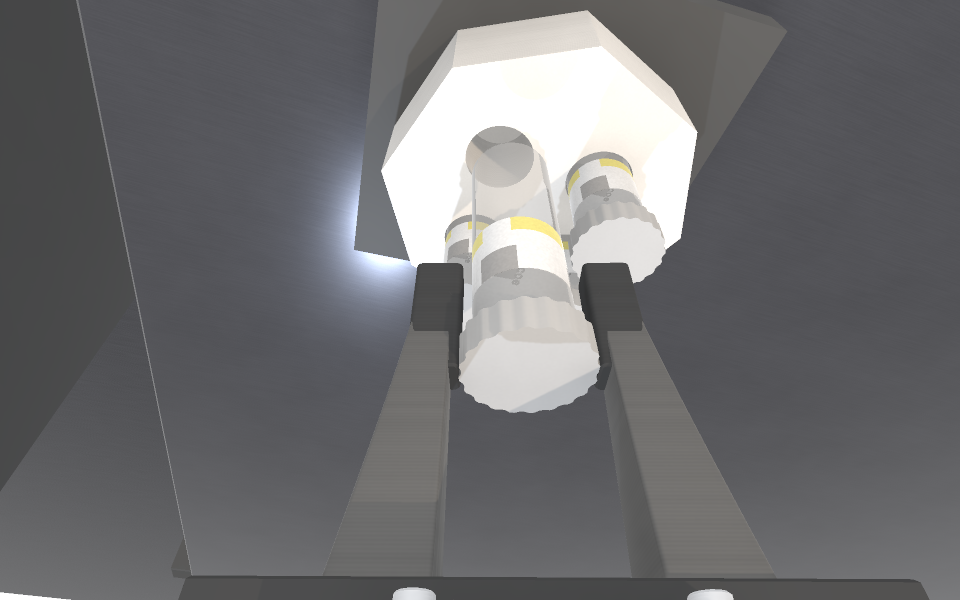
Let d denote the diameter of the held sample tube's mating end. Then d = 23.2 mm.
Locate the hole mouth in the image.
(499, 158)

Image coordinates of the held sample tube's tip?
(509, 175)

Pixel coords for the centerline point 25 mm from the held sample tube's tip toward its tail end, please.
(514, 225)

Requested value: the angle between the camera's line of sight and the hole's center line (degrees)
29.8

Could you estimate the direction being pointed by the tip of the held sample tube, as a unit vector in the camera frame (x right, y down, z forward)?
[-0.01, -0.71, 0.71]

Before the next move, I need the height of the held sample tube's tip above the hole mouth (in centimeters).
2.7

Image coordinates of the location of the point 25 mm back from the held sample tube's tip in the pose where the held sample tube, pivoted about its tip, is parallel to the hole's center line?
(511, 225)

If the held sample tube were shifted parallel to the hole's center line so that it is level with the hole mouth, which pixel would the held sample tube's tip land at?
(508, 133)

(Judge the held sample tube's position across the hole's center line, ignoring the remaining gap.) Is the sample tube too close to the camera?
Yes.

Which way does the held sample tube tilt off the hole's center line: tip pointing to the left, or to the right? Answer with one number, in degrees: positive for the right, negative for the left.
-2.0

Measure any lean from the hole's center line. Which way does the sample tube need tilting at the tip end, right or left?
Right

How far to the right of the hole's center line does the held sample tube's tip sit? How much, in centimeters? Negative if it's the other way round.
+0.3

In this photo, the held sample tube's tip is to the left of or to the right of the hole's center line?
right
